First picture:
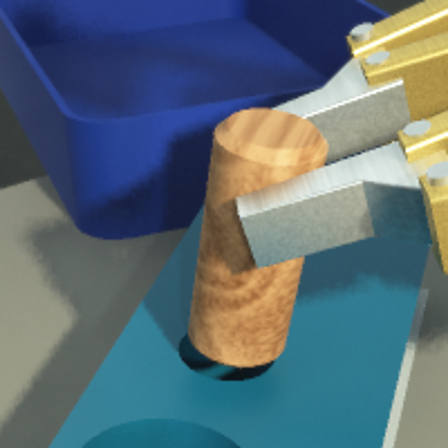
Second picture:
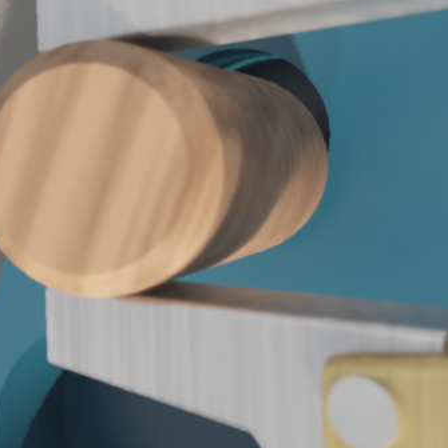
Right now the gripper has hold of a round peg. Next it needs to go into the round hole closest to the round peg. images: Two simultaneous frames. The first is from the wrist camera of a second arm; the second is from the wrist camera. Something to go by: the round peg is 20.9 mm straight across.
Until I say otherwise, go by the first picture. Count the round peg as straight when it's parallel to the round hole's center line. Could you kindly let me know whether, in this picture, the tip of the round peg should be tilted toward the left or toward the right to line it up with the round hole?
The tip should be tilted toward the right.
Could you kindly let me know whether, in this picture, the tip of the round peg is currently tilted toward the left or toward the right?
The tip is tilted toward the left.
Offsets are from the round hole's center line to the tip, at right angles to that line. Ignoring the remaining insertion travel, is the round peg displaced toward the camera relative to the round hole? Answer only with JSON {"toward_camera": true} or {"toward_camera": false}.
{"toward_camera": true}
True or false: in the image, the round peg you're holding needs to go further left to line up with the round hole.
True
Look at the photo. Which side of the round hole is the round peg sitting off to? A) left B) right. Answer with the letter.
B
